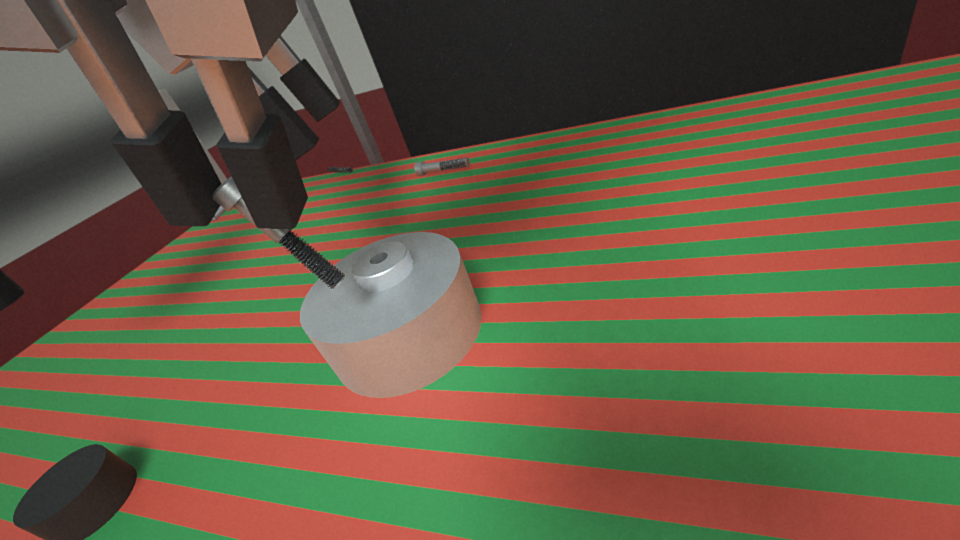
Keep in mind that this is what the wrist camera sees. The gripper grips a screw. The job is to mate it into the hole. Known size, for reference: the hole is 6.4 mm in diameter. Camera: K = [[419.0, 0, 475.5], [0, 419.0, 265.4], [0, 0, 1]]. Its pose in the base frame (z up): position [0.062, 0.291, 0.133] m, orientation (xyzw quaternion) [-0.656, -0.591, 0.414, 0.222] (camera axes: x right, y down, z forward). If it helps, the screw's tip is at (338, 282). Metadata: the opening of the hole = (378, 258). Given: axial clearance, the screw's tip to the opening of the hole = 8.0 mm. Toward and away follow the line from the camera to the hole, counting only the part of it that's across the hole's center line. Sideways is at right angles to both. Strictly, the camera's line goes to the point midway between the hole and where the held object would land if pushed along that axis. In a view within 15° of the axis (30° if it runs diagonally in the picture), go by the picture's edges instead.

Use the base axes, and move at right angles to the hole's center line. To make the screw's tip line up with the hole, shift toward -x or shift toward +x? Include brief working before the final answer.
Move to the right ≈ 14.2 mm, along [-0.51, 0.86, 0.00]
Move away from the viewer ≈ 16.8 mm, along [-0.86, -0.51, 0.00]
x: 14.2 × -0.51 + 16.8 × -0.86 = -21.7 mm
So: -x
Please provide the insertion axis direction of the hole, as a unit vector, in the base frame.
[0.00, 0.00, -1.00]
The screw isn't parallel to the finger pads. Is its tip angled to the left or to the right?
right
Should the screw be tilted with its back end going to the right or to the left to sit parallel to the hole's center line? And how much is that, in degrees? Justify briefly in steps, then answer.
Tip at (338, 282)
30 mm back along its center line: (250, 207)
If it were straight, that would be at (282, 190)
The difference has a component of 39.2 px to the left
At about 4.16 px/mm, that's 39.2 / 4.16 = 9.4 mm
Its back end leans asin(9.4 / 30) = 18° that way, so its tip points to the right
So: right, 18 degrees
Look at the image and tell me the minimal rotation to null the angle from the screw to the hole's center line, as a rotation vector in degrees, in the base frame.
[-24, 5, 0]
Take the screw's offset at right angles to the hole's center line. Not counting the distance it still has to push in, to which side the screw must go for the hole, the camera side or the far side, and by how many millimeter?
To the far side, 16.8 mm.
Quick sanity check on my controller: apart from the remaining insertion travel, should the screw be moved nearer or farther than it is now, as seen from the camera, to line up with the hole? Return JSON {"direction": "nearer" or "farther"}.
{"direction": "farther"}
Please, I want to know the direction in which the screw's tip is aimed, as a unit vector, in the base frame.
[0.08, 0.41, -0.91]
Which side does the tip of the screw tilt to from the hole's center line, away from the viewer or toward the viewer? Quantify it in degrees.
toward, 17 degrees
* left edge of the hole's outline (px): (370, 262)
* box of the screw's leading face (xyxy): [331, 274, 345, 289]
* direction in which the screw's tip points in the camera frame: [0.64, 0.67, 0.36]
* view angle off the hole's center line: 62 degrees
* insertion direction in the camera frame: [0.28, 0.78, 0.56]
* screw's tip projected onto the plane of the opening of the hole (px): (350, 302)
